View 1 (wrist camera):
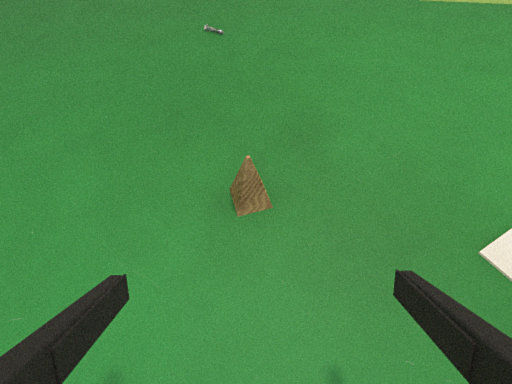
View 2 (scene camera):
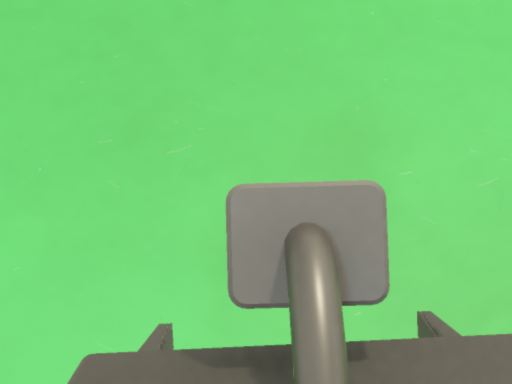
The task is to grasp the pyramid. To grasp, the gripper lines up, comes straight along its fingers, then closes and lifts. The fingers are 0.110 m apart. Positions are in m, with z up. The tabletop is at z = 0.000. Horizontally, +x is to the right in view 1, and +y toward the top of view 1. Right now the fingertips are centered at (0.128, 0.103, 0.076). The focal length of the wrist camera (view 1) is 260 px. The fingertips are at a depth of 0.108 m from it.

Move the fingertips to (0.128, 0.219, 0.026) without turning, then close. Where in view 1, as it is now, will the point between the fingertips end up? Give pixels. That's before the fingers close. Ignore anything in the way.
(258, 165)

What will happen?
It's held firmly, and lifts cleanly.
